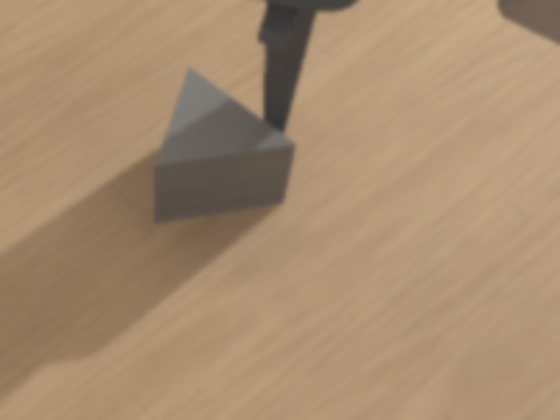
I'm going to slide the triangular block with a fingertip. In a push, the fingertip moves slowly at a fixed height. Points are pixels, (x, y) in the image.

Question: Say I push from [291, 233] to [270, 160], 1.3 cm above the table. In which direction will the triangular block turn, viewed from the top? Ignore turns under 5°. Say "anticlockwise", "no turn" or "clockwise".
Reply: anticlockwise

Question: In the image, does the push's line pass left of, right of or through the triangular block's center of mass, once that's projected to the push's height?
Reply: Right of it

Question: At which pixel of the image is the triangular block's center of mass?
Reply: [210, 155]
